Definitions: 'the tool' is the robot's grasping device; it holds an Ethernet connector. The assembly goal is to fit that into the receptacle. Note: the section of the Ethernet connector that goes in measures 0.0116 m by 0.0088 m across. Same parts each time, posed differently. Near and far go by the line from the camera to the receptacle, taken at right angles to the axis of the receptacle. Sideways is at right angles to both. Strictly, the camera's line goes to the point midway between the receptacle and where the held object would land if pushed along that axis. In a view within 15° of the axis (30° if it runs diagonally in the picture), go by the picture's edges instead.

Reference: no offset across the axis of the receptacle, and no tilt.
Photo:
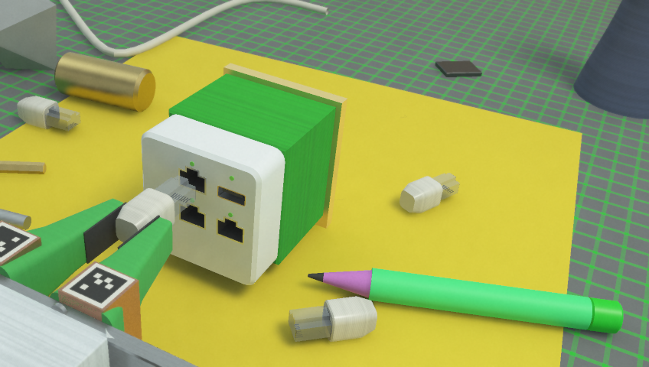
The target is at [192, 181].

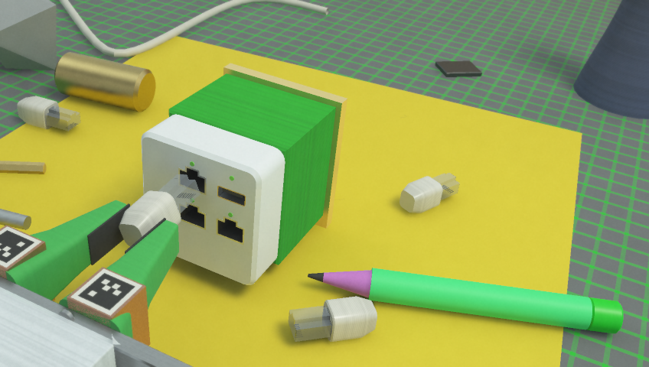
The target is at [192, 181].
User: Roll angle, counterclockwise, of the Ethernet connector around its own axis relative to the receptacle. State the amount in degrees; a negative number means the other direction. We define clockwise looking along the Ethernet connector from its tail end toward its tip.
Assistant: 18

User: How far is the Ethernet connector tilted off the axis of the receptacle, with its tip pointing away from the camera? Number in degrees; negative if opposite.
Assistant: -3

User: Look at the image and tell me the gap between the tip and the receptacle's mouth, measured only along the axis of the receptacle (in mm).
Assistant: 3.9 mm

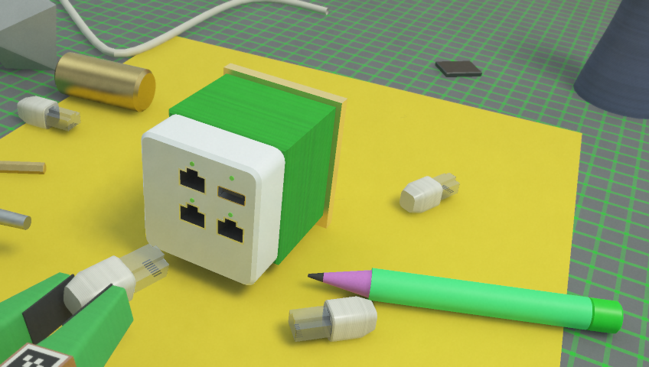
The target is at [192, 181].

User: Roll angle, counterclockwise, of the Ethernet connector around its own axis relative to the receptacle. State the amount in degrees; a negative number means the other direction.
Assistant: -15

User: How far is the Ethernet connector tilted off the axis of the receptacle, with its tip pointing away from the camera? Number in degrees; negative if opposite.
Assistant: -9

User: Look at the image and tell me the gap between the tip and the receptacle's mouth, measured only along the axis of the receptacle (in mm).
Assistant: 40.0 mm

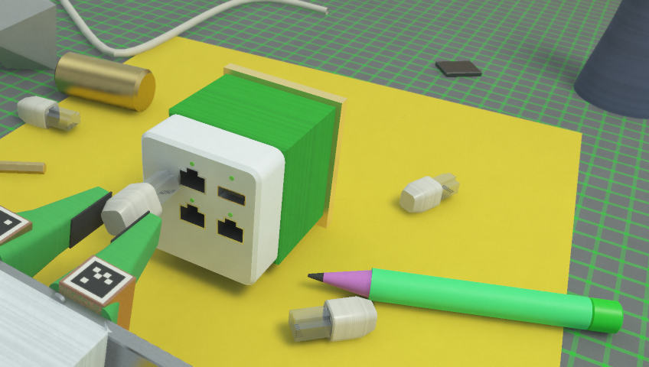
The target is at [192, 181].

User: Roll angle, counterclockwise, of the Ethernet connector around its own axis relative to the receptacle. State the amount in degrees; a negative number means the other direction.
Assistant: 23

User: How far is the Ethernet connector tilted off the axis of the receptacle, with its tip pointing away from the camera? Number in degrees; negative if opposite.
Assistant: 3

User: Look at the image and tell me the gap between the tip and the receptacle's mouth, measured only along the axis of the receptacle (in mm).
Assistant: 1.5 mm

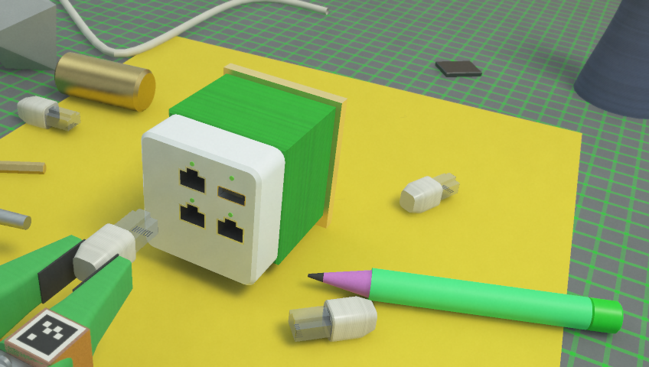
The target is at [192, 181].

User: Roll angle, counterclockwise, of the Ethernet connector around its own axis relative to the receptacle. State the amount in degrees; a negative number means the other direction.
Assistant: -1

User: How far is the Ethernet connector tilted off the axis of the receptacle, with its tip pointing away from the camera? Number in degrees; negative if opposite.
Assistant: 1

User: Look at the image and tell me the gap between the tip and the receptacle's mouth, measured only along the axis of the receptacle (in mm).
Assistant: 23.8 mm

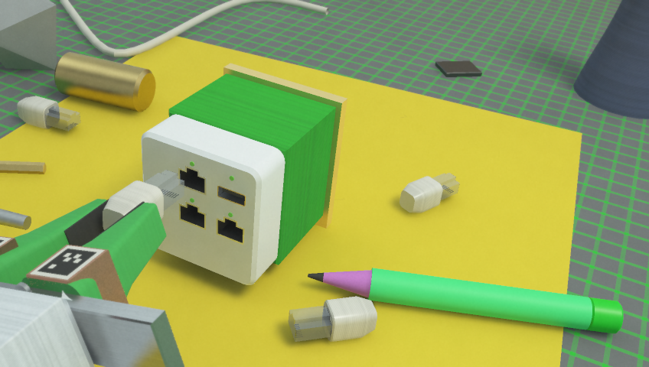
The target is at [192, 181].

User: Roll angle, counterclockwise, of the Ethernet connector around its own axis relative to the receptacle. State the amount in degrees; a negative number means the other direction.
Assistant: 2

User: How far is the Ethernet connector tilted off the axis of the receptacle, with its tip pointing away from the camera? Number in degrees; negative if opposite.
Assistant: 5

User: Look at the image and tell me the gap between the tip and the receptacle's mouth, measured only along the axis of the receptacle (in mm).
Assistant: 13.1 mm

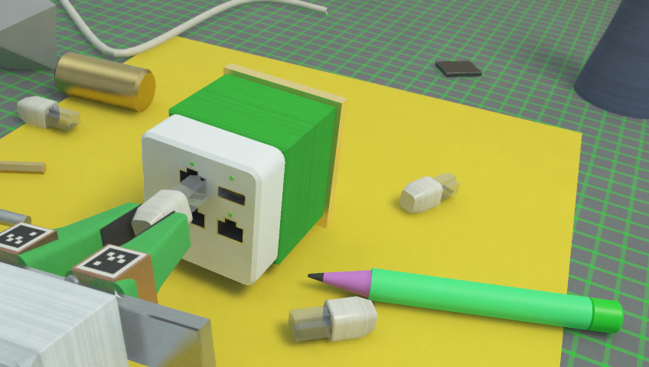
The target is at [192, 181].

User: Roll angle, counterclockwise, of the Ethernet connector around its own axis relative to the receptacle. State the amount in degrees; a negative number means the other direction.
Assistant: 17

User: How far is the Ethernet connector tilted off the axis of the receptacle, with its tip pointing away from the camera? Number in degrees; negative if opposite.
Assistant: -1

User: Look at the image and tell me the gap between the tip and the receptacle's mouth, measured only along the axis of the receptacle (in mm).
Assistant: 0.3 mm

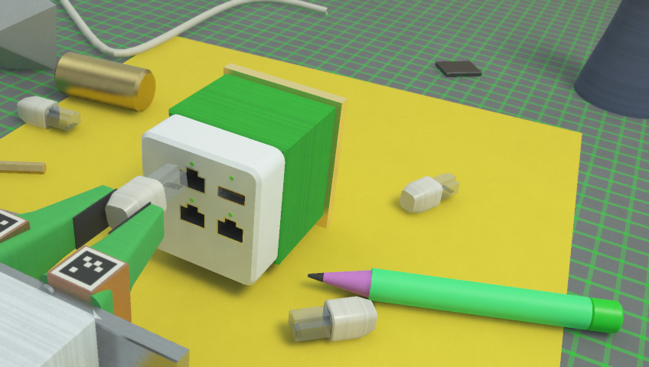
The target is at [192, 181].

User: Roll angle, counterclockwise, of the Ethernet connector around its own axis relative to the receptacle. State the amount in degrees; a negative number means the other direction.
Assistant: 8

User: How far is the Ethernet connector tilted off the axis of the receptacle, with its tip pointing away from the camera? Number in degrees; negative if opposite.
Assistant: 0

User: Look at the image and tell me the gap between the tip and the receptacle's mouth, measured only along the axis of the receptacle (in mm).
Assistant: 6.1 mm
